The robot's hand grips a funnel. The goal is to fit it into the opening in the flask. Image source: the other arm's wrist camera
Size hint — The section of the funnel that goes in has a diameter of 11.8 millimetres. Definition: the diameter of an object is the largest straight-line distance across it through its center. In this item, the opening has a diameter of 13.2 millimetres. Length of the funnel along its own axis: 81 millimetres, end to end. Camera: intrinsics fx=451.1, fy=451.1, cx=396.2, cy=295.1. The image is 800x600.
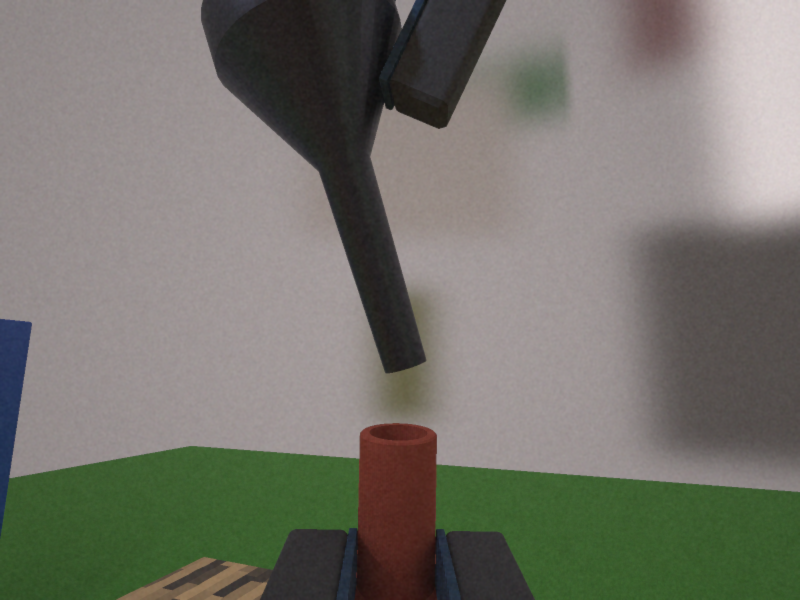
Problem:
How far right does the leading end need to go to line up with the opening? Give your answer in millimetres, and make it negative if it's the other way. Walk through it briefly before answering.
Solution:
Leading end at (405, 366), opening at (398, 432)
Gap along the axis ≈ 15.6 mm
Pushed straight in, it lands at (404, 439)
Its miss has a component of 6.2 px right
Scale that way ≈ 4.51 px/mm
Offset = 6.2 / 4.51 = 1.4 mm
=> -1.4
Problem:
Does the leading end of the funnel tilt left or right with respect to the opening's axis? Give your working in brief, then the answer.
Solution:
Leading end at (405, 366)
50 mm back along its center line: (339, 147)
If it were straight, that would be at (409, 138)
The difference has a component of 69.8 px left
At about 4.53 px/mm, that's 69.8 / 4.53 = 15.4 mm
Its tail end leans asin(15.4 / 50) = 18° that way, so its leading end points right
=> right
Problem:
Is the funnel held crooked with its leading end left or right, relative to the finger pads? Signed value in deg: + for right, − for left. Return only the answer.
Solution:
42
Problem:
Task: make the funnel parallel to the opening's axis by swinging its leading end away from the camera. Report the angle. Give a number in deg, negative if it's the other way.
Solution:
-1
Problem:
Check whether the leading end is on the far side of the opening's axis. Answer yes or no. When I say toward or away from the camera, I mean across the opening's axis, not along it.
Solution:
no
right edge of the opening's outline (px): (427, 432)
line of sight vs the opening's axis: 75°
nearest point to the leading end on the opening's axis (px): (399, 363)
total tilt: 18°
